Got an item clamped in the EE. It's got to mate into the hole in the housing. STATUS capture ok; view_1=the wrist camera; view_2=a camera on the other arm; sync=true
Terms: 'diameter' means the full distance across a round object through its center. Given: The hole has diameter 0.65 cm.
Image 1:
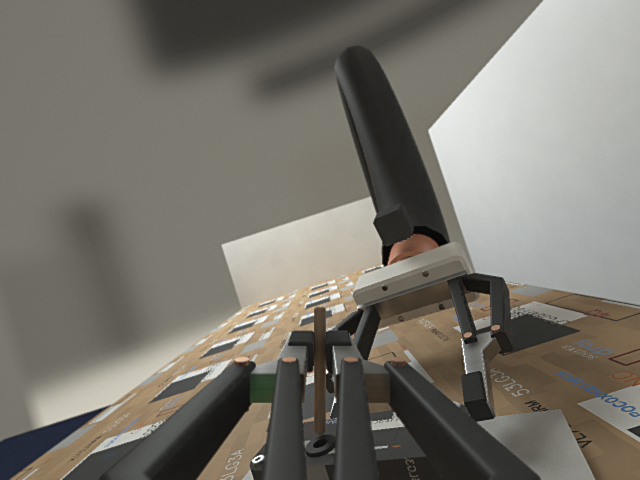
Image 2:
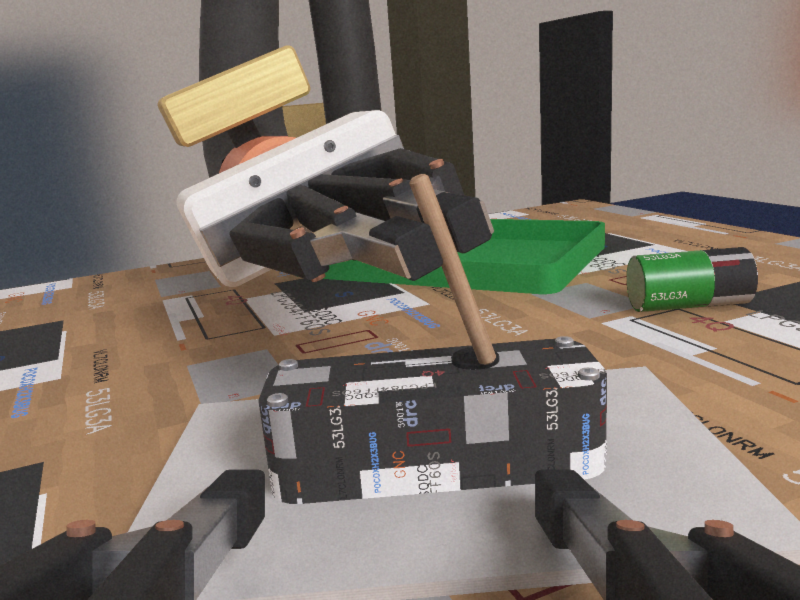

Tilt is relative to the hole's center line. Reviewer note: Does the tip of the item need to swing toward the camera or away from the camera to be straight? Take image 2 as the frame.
The tip needs to swing 8° toward the camera.
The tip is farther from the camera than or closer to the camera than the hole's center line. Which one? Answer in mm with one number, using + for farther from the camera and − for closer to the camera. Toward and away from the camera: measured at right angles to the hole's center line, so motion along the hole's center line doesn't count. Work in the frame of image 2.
-6.6
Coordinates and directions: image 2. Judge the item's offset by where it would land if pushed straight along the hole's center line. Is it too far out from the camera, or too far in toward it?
Too far in toward the camera, 6.6 mm.
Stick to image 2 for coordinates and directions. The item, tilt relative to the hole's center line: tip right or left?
right
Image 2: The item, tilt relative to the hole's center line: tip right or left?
right
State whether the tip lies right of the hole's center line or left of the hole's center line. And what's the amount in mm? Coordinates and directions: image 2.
right, 3.6 mm
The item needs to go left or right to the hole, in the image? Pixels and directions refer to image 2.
Left
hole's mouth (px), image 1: (320, 443)
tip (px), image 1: (319, 432)
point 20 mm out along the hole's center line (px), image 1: (305, 397)
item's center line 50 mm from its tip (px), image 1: (319, 318)
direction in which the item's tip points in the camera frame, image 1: [0.00, 1.00, 0.00]
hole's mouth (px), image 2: (475, 355)
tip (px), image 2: (488, 361)
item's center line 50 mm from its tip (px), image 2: (424, 194)
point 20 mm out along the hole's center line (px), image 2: (471, 287)
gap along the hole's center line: 0.7 mm
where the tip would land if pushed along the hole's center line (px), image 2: (488, 363)
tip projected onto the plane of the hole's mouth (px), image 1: (320, 434)
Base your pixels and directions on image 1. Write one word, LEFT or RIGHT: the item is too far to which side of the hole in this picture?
RIGHT
